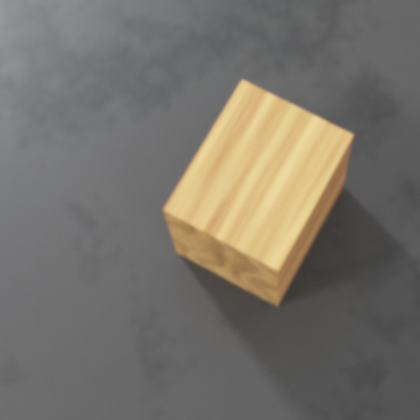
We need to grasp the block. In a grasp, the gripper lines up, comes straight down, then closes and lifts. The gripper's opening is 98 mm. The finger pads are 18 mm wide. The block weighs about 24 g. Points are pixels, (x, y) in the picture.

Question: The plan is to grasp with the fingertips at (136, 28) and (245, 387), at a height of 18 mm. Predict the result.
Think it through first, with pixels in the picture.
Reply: Way in: clear.
The fingers overlap it by 19 mm from their tips.
They meet a corner or a slope.
That's too steep for friction to hold.
Answer: It slips out as the fingers close.
